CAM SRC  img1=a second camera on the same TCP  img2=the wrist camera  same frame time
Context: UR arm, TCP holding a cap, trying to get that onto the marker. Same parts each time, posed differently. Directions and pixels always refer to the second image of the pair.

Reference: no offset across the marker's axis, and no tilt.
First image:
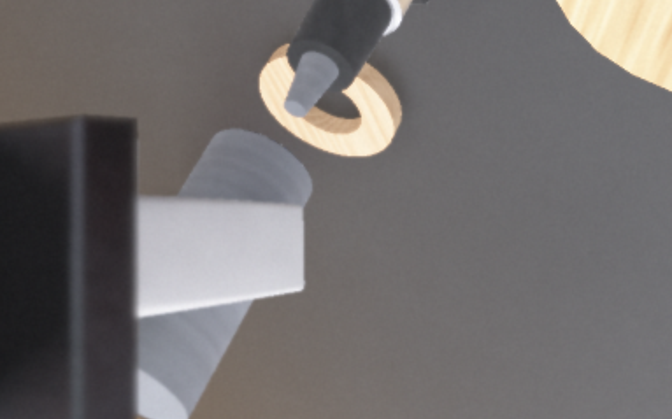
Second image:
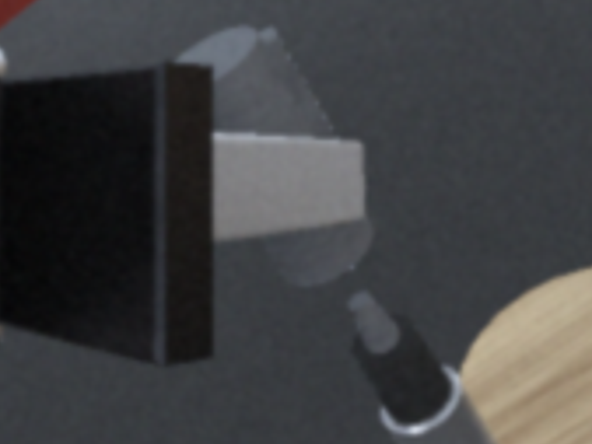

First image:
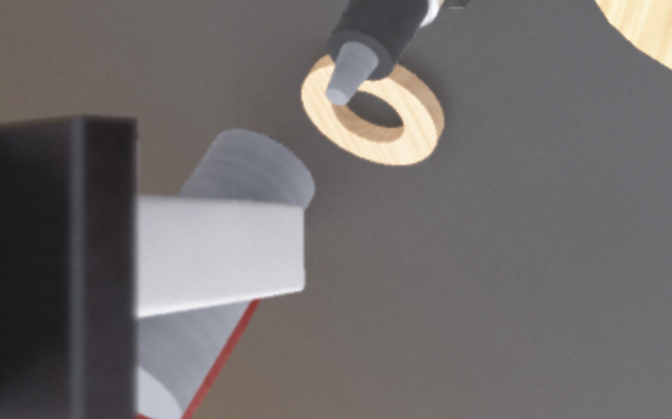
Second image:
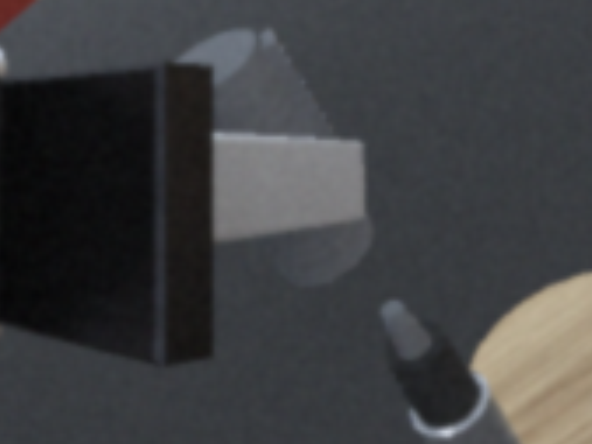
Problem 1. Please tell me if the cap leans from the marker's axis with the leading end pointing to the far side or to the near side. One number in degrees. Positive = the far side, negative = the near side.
2
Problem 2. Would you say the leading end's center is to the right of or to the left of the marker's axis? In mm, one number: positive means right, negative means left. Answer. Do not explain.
-3.4
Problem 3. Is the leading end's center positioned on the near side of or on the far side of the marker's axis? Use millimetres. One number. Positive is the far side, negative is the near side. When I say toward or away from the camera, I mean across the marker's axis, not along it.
-3.0
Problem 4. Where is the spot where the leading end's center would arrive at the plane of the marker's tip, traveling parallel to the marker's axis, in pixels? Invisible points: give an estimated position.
(379, 330)
